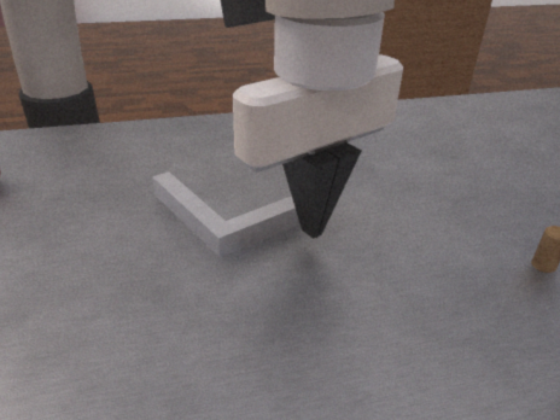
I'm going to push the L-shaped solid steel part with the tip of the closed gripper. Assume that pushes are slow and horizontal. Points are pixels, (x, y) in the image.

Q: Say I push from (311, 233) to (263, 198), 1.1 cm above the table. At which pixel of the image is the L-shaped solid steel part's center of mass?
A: (219, 215)

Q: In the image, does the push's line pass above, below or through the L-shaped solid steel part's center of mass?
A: Above it

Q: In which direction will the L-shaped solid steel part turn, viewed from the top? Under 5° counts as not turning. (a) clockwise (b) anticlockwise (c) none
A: b
